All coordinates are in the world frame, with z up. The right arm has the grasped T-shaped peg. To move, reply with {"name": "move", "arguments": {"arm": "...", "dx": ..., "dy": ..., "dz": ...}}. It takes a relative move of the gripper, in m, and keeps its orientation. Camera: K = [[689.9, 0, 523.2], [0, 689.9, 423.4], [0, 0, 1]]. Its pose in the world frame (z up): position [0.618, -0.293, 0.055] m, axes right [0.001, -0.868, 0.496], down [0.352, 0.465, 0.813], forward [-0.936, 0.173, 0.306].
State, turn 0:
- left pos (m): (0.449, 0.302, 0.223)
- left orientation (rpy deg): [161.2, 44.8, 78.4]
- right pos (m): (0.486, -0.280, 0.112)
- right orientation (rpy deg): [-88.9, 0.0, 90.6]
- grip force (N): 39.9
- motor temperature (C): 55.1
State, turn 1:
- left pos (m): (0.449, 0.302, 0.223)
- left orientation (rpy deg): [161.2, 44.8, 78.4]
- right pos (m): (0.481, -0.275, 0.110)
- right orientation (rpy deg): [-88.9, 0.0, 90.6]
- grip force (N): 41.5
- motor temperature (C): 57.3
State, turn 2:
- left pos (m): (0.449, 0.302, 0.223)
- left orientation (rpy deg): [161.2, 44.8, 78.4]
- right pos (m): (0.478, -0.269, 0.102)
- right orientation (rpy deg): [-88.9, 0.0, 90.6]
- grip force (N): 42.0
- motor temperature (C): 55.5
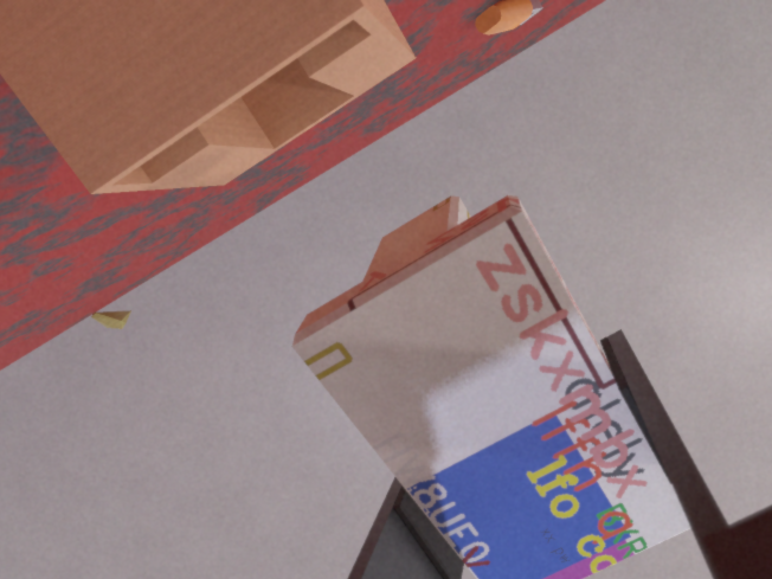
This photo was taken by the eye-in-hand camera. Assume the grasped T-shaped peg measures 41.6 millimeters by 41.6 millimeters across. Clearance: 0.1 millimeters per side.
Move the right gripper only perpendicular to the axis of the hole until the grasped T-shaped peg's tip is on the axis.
{"name": "move", "arguments": {"arm": "right", "dx": 0.001, "dy": 0.008, "dz": 0.000}}
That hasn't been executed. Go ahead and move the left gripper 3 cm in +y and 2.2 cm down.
{"name": "move", "arguments": {"arm": "left", "dx": 0.000, "dy": 0.030, "dz": -0.022}}
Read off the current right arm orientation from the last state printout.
[-88.9, 0.0, 90.6]
